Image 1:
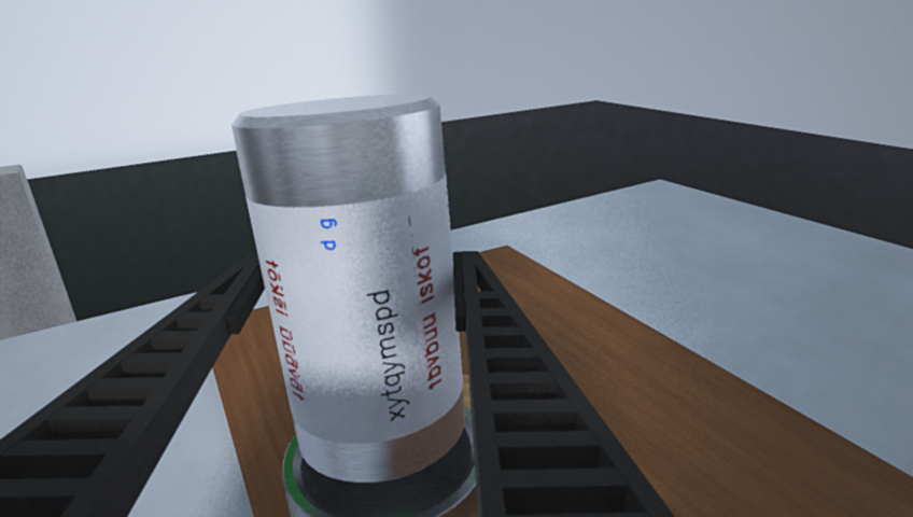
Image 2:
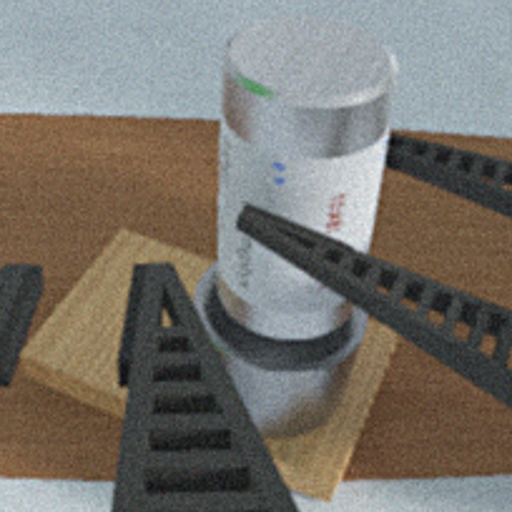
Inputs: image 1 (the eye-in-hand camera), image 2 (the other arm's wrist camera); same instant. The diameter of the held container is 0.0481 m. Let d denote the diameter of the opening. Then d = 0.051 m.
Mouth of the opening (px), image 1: (386,446)
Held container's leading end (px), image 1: (383,428)
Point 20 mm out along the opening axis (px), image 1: (381,392)
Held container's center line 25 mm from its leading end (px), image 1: (373,353)
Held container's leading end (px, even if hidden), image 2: (288,289)
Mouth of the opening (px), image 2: (281,304)
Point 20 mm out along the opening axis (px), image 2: (289,262)
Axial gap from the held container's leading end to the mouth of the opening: 8 mm
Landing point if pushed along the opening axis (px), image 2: (284,306)
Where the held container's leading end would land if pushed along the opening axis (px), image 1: (386,449)

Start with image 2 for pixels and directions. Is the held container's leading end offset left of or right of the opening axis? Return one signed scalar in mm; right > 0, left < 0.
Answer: 1

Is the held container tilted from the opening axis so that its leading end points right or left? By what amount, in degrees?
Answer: 4° right

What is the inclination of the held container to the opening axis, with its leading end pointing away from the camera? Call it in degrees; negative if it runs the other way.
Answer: 2

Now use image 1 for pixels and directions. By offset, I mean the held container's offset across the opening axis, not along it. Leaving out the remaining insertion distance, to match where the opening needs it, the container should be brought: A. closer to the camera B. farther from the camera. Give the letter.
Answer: B

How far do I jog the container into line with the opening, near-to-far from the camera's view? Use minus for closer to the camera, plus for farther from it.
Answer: +1 mm
